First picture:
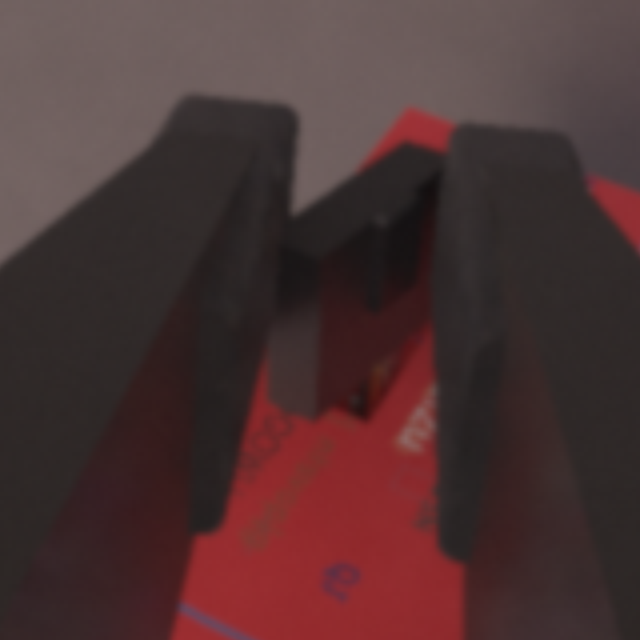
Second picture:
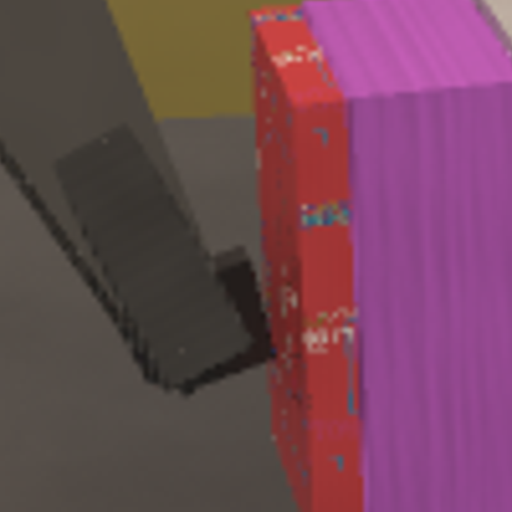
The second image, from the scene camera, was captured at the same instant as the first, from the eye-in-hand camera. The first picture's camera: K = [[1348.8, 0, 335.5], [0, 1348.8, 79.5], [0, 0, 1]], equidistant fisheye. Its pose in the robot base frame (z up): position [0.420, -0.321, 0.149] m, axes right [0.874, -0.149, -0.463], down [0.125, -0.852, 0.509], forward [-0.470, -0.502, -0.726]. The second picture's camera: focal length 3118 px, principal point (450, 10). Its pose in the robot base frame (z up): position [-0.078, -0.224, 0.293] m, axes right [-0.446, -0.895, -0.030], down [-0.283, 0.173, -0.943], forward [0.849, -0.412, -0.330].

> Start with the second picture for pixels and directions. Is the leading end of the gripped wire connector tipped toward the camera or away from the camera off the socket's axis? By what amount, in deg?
2.4° away
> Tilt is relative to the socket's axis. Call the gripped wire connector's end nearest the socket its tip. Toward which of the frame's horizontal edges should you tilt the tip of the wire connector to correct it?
Toward the bottom edge
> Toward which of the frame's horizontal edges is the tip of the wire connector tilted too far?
Toward the top edge
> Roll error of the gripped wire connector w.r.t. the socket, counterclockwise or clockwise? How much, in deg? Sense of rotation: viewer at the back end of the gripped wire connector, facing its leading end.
6.5° clockwise
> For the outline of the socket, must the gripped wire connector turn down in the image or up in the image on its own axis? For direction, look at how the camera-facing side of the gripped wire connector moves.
up
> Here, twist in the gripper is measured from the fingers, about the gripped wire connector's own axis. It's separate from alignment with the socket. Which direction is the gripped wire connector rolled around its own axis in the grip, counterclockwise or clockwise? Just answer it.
clockwise
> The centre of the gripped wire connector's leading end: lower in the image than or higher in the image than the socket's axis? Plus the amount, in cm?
0.8 cm higher
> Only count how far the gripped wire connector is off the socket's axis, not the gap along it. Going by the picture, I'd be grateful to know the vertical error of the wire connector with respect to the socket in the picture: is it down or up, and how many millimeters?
Up, 8 mm
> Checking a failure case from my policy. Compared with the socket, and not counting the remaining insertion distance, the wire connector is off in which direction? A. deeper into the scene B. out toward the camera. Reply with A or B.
B
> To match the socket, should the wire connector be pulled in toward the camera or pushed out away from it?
Pushed out
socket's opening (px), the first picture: (390, 338)
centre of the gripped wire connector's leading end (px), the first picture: (355, 359)
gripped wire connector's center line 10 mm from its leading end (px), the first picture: (361, 265)
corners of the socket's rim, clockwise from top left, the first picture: (410, 261), (461, 282), (368, 424), (312, 399)
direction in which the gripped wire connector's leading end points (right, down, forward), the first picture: [-0.04, 0.91, 0.40]
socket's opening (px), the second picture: (293, 344)
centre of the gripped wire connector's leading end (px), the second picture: (259, 302)
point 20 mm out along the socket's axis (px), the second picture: (175, 358)
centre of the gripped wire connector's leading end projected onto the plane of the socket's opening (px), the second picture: (290, 298)
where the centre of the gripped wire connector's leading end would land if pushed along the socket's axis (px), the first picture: (350, 396)
